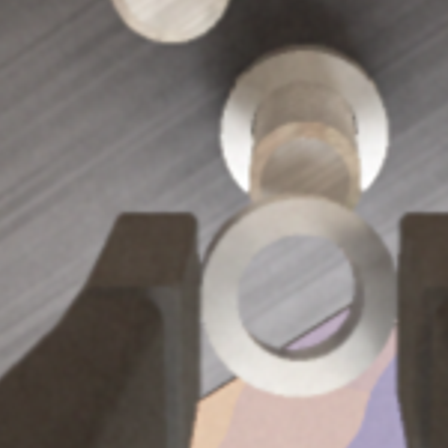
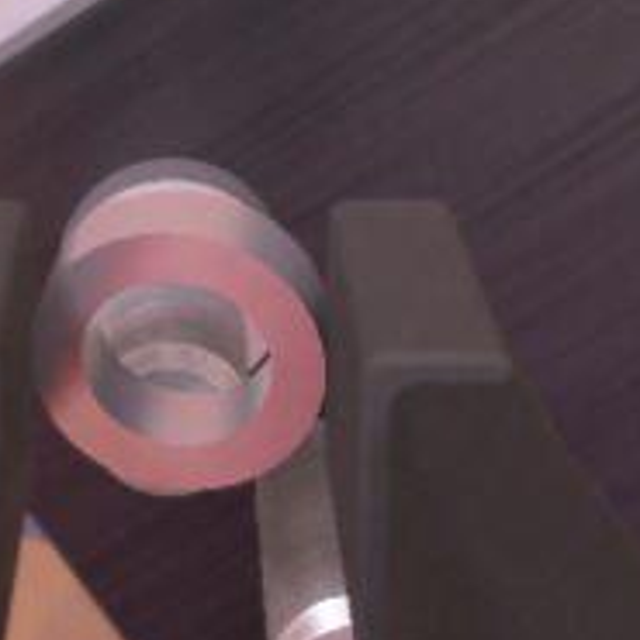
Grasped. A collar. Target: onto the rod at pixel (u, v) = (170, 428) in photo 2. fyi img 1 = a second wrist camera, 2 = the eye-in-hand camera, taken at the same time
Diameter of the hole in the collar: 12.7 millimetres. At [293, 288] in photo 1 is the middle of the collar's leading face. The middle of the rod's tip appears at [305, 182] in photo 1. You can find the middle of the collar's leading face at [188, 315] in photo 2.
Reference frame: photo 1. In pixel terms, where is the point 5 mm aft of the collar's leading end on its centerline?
[300, 296]
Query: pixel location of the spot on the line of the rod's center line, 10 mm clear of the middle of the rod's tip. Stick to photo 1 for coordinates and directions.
[305, 207]
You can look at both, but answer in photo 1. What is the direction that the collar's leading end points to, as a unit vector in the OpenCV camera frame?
[-0.14, -0.15, 0.98]
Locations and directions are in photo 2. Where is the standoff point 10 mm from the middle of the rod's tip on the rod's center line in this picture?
[169, 502]
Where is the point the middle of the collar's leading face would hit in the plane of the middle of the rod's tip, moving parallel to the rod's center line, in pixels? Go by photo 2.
[187, 294]
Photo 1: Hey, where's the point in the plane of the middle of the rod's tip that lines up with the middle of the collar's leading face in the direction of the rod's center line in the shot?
[293, 278]
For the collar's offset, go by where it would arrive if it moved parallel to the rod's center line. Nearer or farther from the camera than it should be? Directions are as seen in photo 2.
nearer
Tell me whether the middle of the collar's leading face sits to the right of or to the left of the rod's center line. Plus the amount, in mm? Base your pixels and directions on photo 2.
Right, 1.3 mm
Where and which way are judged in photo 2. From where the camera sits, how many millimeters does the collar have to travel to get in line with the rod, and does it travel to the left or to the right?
1.3 mm, to the left
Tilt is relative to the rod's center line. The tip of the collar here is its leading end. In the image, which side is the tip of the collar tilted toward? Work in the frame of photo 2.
Right
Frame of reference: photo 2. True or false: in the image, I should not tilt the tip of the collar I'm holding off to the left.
False
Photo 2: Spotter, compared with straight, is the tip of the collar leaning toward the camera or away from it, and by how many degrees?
Toward the camera, 9°
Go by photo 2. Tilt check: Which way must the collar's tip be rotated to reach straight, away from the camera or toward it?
The tip must be rotated 9° away from the camera.
